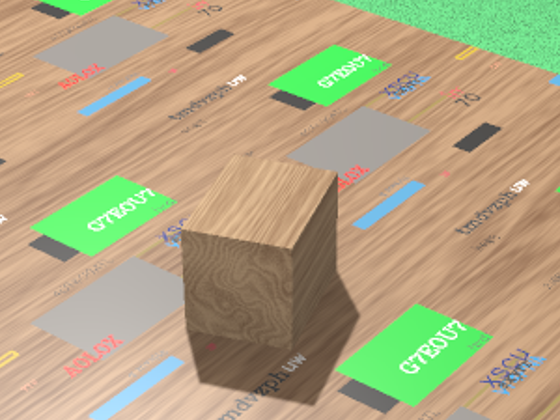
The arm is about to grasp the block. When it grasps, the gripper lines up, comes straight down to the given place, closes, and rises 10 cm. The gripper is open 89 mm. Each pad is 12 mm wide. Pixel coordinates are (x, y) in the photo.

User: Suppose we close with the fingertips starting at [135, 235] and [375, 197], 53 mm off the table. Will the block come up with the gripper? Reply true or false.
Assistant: false
